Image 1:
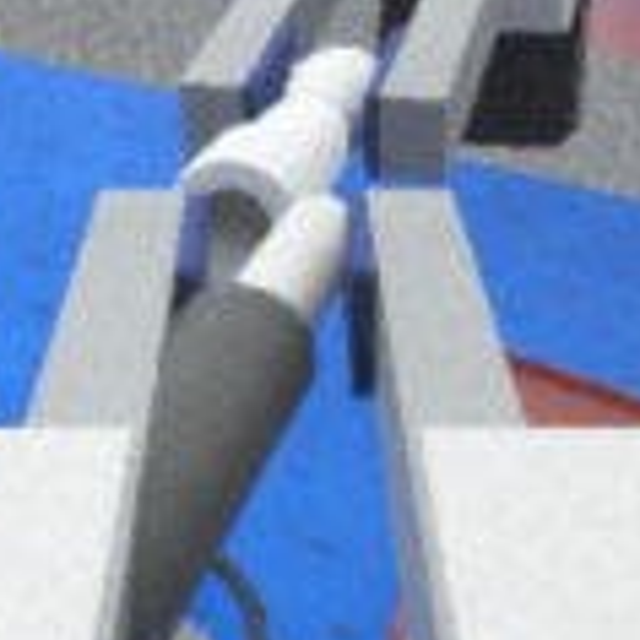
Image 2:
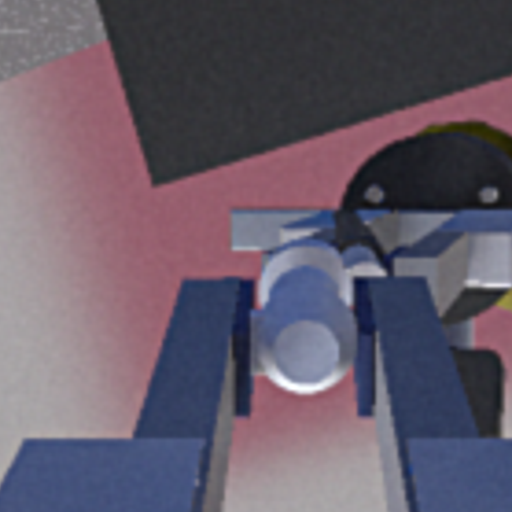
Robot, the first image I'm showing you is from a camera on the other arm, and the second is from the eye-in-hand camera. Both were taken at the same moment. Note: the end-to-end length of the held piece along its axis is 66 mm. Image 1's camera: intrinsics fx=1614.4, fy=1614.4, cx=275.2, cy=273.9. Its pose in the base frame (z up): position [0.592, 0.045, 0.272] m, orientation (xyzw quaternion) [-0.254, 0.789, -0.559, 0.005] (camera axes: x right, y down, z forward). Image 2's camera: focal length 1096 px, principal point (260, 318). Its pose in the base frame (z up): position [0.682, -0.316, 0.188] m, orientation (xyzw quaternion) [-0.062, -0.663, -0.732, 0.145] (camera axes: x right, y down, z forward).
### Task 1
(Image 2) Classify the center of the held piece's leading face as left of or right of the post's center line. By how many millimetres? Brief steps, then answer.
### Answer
Leading end at (305, 281), post at (365, 286)
Gap along the axis ≈ 5.4 mm
Pushed straight on, it lands at (305, 277)
Its miss has a component of 60.6 px left
Scale that way ≈ 5.23 px/mm
Offset = 60.6 / 5.23 = 11.6 mm
Answer: 11.6 mm left

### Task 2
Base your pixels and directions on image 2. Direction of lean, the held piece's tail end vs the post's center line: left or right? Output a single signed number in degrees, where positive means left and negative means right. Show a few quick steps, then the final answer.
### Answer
Leading end at (305, 281)
50 mm back along its center line: (305, 330)
If it were straight, that would be at (305, 330)
The difference has a component of 0.0 px left
At about 7.05 px/mm, that's 0.0 / 7.05 = 0.0 mm
Its tail end leans asin(0.0 / 50) = 0° that way
Answer: 0

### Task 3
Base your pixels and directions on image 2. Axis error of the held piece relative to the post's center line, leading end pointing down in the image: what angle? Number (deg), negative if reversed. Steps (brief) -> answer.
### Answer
Leading end at (305, 281)
50 mm back along its center line: (305, 330)
If it were straight, that would be at (305, 330)
The difference has a component of 0.0 px up in the image
At about 6.93 px/mm, that's 0.0 / 6.93 = 0.0 mm
Its tail end leans asin(0.0 / 50) = 0° that way
Answer: 0

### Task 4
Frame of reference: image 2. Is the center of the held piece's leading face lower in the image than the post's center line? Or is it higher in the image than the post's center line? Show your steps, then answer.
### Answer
Leading end at (305, 281), post at (365, 286)
Gap along the axis ≈ 5.4 mm
Pushed straight on, it lands at (305, 277)
Its miss has a component of 9.0 px up in the image
Scale that way ≈ 5.17 px/mm
Offset = 9.0 / 5.17 = 1.7 mm
Answer: higher
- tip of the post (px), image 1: (322, 236)
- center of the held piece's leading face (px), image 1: (232, 227)
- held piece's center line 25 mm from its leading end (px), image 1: (286, 162)
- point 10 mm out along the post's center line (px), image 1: (342, 207)
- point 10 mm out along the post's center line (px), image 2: (368, 294)
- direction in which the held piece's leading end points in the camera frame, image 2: [0.04, -0.17, 0.98]
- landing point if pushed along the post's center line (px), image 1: (219, 243)

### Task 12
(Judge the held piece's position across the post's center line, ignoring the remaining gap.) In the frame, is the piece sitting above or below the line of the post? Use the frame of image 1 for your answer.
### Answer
Below
